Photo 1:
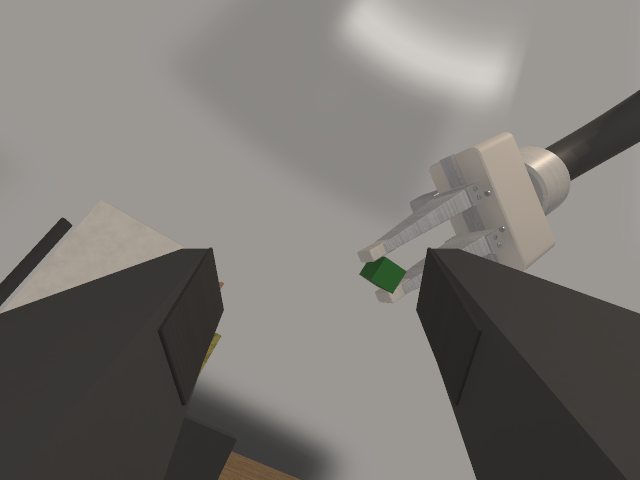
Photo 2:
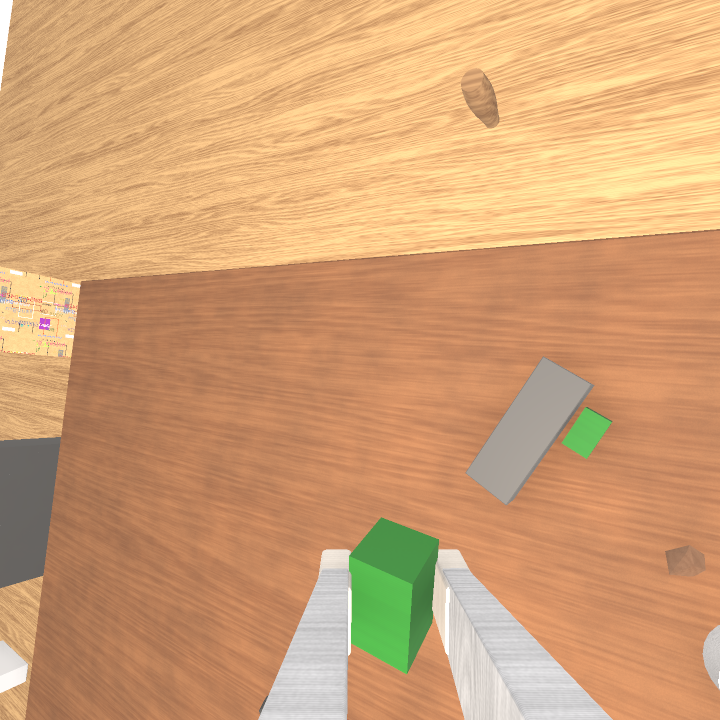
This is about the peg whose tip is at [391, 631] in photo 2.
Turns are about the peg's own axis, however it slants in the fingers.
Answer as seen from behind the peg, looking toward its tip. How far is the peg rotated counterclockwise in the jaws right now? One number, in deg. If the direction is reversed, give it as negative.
-31.3

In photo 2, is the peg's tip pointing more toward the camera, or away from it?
away
